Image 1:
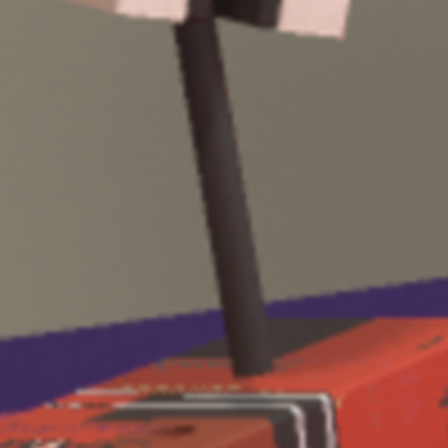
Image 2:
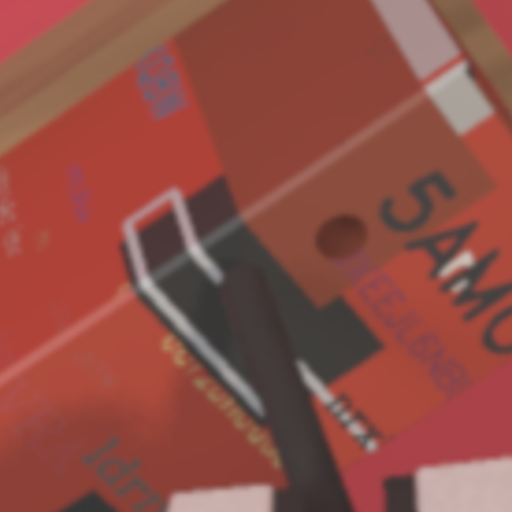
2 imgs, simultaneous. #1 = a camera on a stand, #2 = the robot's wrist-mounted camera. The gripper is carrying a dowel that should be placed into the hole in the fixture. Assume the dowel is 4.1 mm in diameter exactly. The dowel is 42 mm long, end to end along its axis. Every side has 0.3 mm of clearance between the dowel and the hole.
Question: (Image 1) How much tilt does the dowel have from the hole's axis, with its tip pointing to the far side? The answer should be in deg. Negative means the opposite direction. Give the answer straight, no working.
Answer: -5
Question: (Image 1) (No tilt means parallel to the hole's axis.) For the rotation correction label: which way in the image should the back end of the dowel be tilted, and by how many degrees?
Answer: Right, 3°
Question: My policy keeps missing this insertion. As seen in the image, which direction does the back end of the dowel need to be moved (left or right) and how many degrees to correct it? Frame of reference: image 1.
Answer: Right, 3 degrees
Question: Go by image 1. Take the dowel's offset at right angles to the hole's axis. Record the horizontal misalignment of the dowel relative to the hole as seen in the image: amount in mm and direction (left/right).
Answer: 8.3 mm right
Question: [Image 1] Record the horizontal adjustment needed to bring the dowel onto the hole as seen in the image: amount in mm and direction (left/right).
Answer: 8.3 mm left
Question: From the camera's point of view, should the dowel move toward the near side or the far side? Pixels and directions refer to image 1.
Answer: Toward the near side.
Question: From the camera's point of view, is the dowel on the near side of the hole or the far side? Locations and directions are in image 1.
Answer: The far side.
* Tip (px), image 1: (254, 374)
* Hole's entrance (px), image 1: (171, 431)
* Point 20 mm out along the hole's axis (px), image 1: (146, 220)
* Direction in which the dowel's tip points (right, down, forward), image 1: [0.18, 0.97, 0.13]
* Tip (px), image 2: (243, 282)
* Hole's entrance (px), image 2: (341, 237)
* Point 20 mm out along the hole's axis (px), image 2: (403, 369)
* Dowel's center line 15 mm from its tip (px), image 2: (284, 398)
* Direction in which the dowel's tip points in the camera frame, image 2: [-0.28, -0.44, 0.85]
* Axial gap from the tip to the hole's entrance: 3.6 mm
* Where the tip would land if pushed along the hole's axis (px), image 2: (234, 259)
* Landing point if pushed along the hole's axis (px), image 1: (258, 412)
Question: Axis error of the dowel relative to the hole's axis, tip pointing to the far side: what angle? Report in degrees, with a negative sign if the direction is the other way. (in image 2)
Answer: -6
